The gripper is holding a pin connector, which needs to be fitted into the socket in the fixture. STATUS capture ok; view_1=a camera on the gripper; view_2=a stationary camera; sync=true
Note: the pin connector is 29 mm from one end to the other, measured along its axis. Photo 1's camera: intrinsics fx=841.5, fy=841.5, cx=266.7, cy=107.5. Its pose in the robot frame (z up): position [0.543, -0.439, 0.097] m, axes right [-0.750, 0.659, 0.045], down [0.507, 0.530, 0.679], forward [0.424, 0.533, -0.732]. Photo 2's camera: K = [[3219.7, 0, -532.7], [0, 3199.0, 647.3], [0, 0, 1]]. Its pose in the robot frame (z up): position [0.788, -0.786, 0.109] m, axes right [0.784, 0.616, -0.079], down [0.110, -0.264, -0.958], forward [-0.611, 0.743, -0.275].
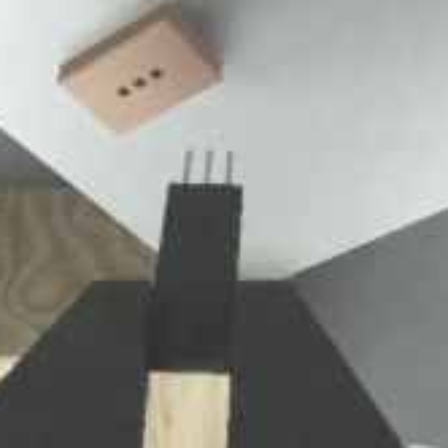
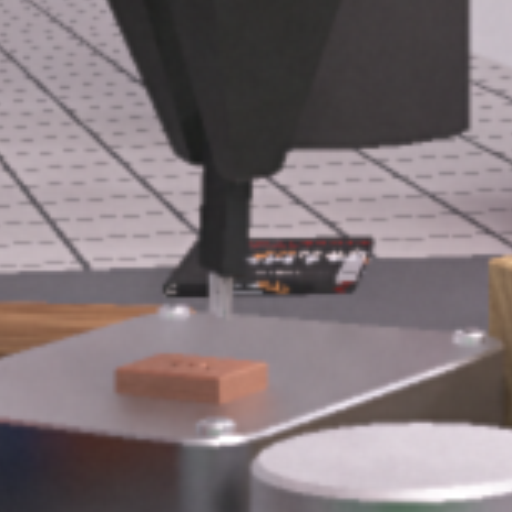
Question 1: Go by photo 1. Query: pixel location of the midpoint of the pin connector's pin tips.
(210, 152)
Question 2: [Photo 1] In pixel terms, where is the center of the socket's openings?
(140, 83)
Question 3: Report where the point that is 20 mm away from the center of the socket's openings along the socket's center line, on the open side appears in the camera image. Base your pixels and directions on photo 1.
(127, 210)
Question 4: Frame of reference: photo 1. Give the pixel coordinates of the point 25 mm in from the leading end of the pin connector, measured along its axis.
(191, 334)
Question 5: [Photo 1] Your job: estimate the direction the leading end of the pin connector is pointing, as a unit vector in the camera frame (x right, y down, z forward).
[0.03, -0.71, 0.70]
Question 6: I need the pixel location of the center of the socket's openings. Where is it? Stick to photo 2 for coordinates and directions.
(190, 364)
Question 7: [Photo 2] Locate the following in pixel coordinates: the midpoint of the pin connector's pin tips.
(219, 315)
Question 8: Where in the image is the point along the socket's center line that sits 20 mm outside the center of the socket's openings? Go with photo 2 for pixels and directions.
(187, 216)
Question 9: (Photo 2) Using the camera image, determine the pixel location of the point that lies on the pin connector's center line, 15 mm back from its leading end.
(225, 207)
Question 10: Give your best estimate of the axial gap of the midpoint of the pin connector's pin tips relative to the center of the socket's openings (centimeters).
0.45 cm
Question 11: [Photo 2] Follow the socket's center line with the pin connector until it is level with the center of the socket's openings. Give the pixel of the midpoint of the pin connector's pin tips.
(219, 348)
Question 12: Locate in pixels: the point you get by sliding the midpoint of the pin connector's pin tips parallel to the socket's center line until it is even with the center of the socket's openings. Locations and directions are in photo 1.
(210, 127)
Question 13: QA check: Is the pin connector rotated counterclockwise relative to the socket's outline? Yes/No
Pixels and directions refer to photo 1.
No
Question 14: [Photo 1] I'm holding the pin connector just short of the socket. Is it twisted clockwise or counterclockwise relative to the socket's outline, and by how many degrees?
Clockwise, 33 degrees.
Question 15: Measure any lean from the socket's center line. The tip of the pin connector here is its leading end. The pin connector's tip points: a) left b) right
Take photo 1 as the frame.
b
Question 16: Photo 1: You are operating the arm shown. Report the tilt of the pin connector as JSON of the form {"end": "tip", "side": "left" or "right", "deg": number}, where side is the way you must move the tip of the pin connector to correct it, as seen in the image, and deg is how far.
{"end": "tip", "side": "left", "deg": 4}
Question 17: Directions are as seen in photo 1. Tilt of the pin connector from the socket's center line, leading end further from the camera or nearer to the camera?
nearer
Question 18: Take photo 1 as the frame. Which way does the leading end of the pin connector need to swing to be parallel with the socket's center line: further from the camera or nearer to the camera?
further
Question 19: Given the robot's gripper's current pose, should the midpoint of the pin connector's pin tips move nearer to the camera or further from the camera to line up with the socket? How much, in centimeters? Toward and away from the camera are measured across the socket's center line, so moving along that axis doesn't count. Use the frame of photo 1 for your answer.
nearer, 0.67 cm
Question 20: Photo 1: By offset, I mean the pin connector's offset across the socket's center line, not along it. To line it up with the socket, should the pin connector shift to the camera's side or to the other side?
the camera's side
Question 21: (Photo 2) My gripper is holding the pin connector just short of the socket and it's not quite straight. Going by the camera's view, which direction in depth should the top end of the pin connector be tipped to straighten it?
Away from the camera
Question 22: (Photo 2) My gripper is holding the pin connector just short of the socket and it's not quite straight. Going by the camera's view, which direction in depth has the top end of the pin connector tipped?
Toward the camera
